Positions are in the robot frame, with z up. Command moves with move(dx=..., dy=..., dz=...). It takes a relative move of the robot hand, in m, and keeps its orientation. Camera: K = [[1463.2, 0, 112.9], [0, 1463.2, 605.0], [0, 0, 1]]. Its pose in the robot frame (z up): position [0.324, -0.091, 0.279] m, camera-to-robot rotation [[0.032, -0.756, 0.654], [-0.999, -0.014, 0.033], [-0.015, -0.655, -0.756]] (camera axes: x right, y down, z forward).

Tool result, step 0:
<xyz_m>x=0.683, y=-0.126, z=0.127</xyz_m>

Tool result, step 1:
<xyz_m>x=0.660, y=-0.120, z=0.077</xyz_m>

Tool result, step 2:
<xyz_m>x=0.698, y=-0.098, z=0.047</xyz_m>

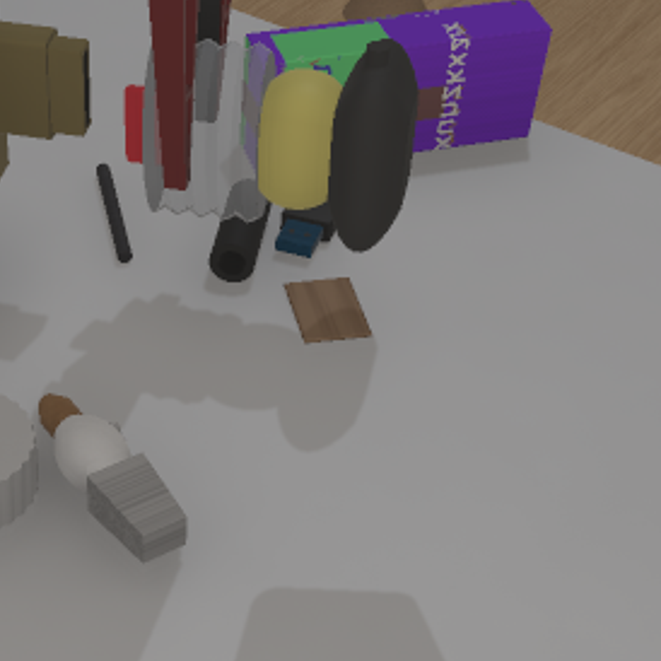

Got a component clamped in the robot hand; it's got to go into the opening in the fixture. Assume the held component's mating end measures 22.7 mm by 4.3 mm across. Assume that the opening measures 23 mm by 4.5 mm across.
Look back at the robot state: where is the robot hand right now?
x=0.698, y=-0.098, z=0.047

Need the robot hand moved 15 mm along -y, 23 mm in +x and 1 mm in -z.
move(dx=0.023, dy=-0.015, dz=-0.001)
